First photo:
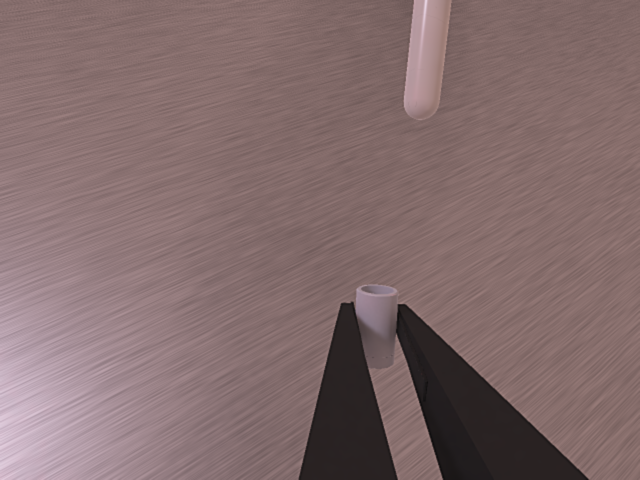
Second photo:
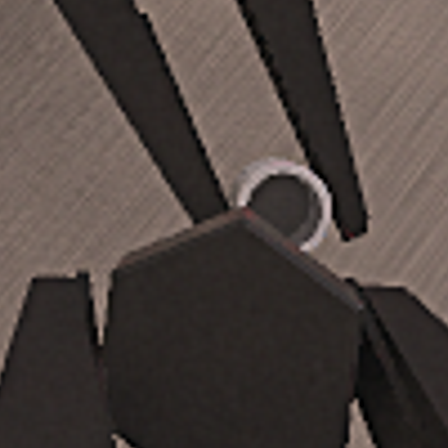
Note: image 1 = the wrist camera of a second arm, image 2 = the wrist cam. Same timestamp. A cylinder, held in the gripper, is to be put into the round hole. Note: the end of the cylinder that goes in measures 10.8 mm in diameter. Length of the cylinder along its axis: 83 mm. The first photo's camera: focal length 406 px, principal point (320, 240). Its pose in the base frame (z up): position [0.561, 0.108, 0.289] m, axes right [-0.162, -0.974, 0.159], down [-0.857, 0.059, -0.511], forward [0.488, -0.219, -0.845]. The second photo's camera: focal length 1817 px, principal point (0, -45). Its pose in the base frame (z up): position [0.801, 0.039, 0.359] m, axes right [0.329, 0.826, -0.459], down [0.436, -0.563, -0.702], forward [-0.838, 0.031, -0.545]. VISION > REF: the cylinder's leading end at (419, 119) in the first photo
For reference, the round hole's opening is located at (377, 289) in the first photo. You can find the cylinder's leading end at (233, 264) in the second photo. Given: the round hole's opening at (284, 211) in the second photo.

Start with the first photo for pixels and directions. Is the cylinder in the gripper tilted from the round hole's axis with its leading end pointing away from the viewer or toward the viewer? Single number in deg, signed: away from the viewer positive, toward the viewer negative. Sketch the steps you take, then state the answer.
If it were straight, the cylinder would be seen about 98° from end-on
It's seen about 97° from end-on
Its rear end leans 98 - 97 = 1° toward the viewer, so its leading end points away from the viewer
Answer: 1

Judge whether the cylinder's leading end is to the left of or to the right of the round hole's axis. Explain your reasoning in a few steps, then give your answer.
Leading end at (419, 119), round hole at (377, 289)
Gap along the axis ≈ 55.0 mm
Pushed straight in, it lands at (408, 291)
Its miss has a component of 31.1 px to the right
Scale that way ≈ 3.07 px/mm
Offset = 31.1 / 3.07 = 10.1 mm
Answer: Right

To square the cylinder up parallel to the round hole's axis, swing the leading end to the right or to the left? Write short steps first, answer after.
Leading end at (419, 119)
30 mm back along its center line: (431, 15)
If it were straight, that would be at (426, 16)
The difference has a component of 4.9 px to the right
At about 3.45 px/mm, that's 4.9 / 3.45 = 1.4 mm
Its rear end leans asin(1.4 / 30) = 3° that way, so its leading end points to the left
Answer: Right
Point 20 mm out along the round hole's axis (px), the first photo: (380, 229)
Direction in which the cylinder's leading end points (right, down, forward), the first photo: [-0.07, 0.98, 0.17]
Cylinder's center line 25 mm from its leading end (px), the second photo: (232, 285)
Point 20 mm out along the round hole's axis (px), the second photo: (295, 220)
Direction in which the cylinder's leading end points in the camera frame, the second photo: [0.13, 0.08, 0.99]
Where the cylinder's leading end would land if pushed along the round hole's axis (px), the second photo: (216, 230)

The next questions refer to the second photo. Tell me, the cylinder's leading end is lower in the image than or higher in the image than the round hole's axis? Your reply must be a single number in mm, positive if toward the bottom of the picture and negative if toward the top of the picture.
2.8

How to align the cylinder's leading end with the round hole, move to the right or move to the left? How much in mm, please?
9.8 mm right
